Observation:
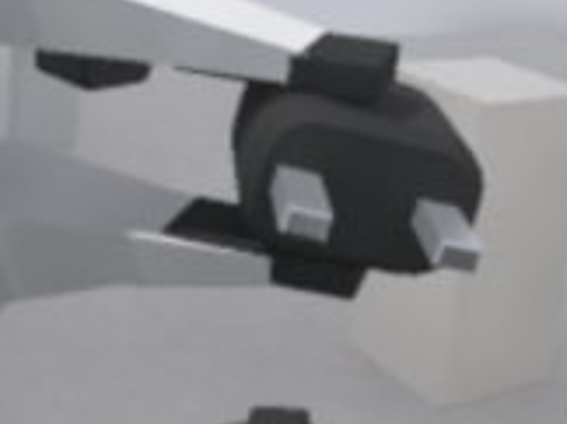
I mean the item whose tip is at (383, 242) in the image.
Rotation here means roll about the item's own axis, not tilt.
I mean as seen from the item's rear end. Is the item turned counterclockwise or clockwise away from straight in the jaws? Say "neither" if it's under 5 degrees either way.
counterclockwise
